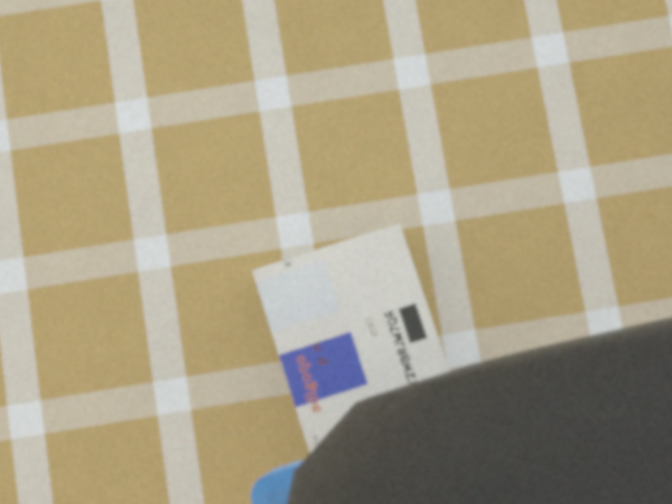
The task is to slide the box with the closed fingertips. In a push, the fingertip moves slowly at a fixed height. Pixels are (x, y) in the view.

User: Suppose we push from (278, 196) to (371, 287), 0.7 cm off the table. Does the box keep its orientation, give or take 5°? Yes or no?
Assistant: No
